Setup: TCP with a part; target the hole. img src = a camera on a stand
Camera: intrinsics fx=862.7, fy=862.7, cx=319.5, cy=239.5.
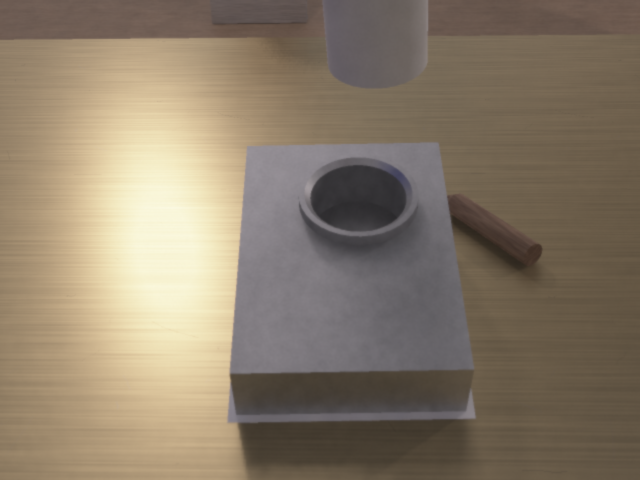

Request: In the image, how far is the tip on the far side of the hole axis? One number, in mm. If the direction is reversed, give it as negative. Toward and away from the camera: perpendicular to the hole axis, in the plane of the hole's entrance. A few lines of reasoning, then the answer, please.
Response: Tip at [377, 60], hole at [358, 193]
Gap along the axis ≈ 34.4 mm
Pushed straight in, it lands at [374, 150]
Its miss has a component of 42.9 px away from the camera
Scale that way ≈ 2.14 px/mm
Offset = 42.9 / 2.14 = 20.0 mm
Answer: 20.0
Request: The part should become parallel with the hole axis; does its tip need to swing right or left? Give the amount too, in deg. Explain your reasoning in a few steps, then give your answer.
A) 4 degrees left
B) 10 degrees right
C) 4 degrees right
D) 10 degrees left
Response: Tip at [377, 60]
10 mm back along its center line: [376, 30]
If it were straight, that would be at [378, 31]
The difference has a component of 2.3 px left
At about 3.52 px/mm, that's 2.3 / 3.52 = 0.7 mm
Its rear end leans asin(0.7 / 10) = 4° that way, so its tip points right
Answer: A
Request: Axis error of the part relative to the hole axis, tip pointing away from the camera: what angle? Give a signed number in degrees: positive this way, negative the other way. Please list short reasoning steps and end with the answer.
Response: Tip at [377, 60]
10 mm back along its center line: [376, 30]
If it were straight, that would be at [378, 31]
The difference has a component of 1.0 px away from the camera
At about 1.97 px/mm, that's 1.0 / 1.97 = 0.5 mm
Its rear end leans asin(0.5 / 10) = 3° that way, so its tip points towards the camera
Answer: -3
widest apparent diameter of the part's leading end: 99 px
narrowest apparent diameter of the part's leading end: 53 px
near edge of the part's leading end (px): [376, 88]
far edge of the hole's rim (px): [359, 160]
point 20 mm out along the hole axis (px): [359, 142]
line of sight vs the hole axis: 47 degrees
